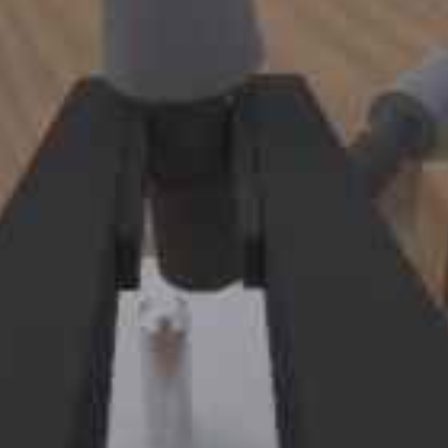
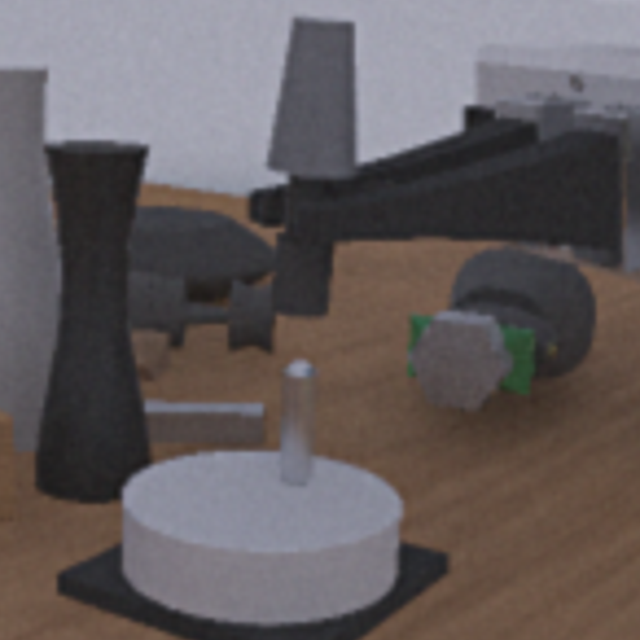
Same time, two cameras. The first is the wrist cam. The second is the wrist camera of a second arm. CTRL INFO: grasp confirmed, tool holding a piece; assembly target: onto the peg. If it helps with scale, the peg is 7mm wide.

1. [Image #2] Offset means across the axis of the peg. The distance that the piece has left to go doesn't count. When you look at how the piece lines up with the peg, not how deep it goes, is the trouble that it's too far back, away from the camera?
Yes

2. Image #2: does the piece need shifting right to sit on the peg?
yes

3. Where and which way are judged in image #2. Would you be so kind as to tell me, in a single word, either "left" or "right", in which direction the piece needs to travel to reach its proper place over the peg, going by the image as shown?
right

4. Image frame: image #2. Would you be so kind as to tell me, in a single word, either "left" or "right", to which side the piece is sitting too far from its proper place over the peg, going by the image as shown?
left

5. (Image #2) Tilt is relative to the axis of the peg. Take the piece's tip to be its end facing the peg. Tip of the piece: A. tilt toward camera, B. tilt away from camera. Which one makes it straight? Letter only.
A

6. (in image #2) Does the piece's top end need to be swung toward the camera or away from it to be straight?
The top end needs to be swung away from the camera.

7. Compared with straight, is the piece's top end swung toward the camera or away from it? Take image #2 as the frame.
The top end is swung toward the camera.

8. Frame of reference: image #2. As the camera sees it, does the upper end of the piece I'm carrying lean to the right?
Yes

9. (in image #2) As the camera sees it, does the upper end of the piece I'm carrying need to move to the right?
No

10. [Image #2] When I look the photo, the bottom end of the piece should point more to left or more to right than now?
right
